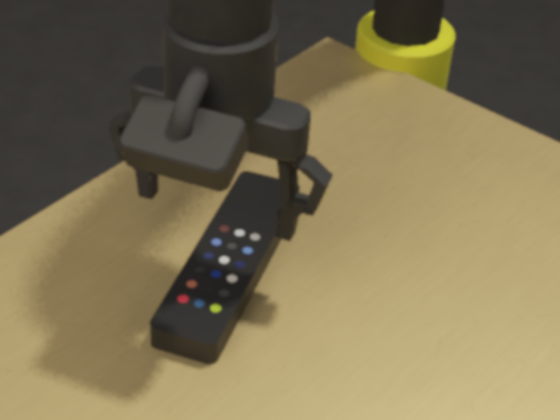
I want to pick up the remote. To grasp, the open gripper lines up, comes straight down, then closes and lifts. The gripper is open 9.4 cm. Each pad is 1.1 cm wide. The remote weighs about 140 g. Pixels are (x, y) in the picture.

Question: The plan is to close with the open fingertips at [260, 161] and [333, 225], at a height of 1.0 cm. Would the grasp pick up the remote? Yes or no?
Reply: No
